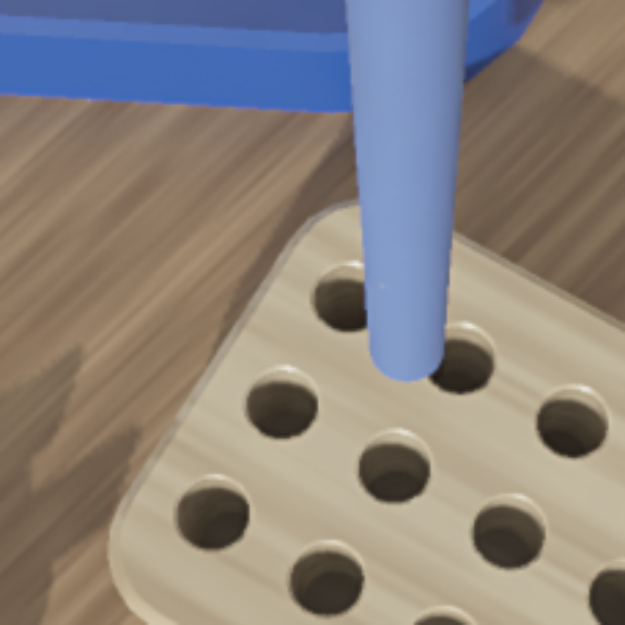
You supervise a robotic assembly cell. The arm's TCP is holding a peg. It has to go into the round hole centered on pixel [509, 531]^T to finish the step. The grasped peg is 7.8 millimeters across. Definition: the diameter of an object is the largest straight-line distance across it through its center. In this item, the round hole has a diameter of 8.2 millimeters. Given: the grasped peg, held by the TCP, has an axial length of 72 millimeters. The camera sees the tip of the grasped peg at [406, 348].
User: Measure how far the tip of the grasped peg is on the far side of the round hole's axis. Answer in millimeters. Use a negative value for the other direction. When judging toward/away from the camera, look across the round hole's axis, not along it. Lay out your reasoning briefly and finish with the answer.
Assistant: Lower end at [406, 348], round hole at [509, 531]
Gap along the axis ≈ 15.1 mm
Pushed straight in, it lands at [406, 394]
Its miss has a component of 120.9 px away from the camera
Scale that way ≈ 8.5 px/mm
Offset = 120.9 / 8.5 = 14.2 mm
Answer: 14.2
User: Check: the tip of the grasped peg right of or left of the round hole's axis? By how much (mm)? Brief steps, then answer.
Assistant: Lower end at [406, 348], round hole at [509, 531]
Gap along the axis ≈ 15.1 mm
Pushed straight in, it lands at [406, 394]
Its miss has a component of 121.1 px left
Scale that way ≈ 8.8 px/mm
Offset = 121.1 / 8.8 = 13.8 mm
Answer: Left, 13.8 mm
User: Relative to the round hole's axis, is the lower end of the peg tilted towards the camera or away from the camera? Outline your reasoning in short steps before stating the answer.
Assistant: Lower end at [406, 348]
50 mm back along its center line: [407, 42]
If it were straight, that would be at [407, 77]
The difference has a component of 35.5 px away from the camera
At about 13.8 px/mm, that's 35.5 / 13.8 = 2.6 mm
Its rear end leans asin(2.6 / 50) = 3° that way, so its lower end points towards the camera
Answer: Towards
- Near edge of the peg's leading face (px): [401, 382]
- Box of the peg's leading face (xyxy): [369, 313, 443, 383]
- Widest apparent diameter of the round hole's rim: 73 px
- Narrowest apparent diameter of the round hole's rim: 71 px
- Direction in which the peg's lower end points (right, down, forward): [-0.02, 0.25, 0.97]
